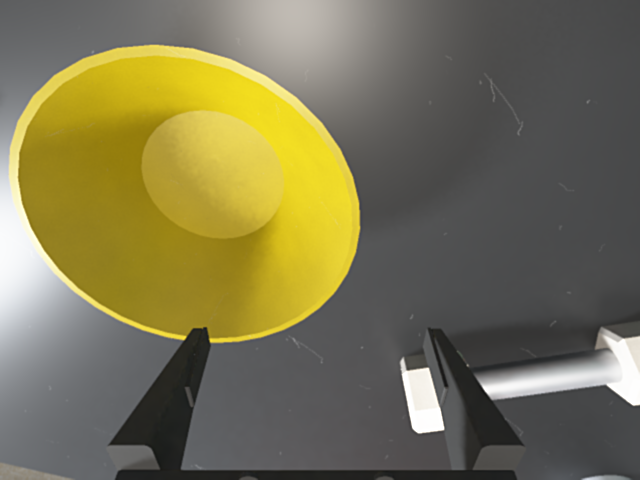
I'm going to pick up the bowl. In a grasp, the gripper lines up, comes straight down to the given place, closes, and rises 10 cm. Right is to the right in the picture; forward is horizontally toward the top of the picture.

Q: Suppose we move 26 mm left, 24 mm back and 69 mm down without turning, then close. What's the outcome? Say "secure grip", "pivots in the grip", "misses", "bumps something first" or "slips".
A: pivots in the grip

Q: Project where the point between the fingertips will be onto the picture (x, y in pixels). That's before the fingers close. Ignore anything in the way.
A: (270, 270)

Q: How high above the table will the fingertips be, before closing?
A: 37 mm
